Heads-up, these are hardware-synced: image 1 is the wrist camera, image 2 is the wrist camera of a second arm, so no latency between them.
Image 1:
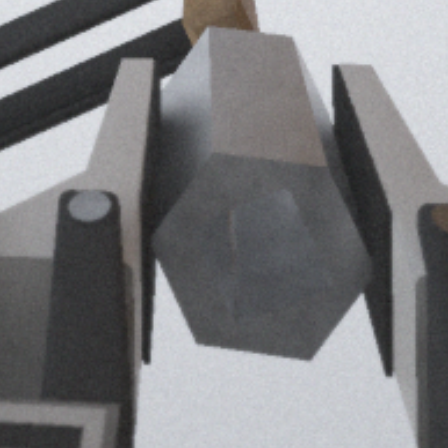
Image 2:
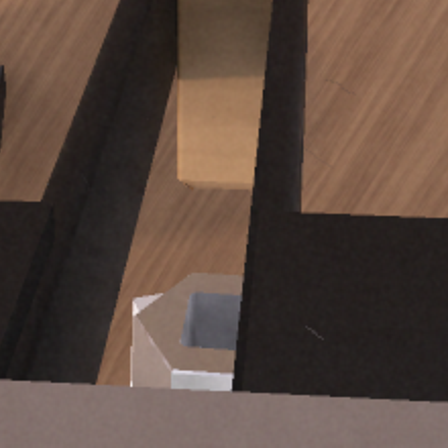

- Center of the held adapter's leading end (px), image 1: [244, 101]
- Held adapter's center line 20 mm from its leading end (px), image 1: [253, 185]
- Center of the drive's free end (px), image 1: [222, 40]
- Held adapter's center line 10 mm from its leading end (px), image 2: [230, 385]
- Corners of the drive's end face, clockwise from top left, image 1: [187, 25], [235, 5], [257, 54], [209, 74]
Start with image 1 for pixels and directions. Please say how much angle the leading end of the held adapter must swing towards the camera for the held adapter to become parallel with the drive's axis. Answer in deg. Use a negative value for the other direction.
-0.9
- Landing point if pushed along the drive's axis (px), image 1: [237, 33]
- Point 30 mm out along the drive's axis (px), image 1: [227, 132]
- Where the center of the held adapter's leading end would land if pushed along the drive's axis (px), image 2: [232, 162]
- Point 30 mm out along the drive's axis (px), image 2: [229, 375]
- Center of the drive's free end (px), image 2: [229, 173]
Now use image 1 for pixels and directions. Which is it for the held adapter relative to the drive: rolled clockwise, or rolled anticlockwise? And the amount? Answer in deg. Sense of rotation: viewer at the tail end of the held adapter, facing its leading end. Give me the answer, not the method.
0.6° anticlockwise
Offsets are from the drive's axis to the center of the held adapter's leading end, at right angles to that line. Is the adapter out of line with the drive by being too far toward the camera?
Yes
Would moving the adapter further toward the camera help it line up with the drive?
No
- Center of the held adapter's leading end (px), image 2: [231, 321]
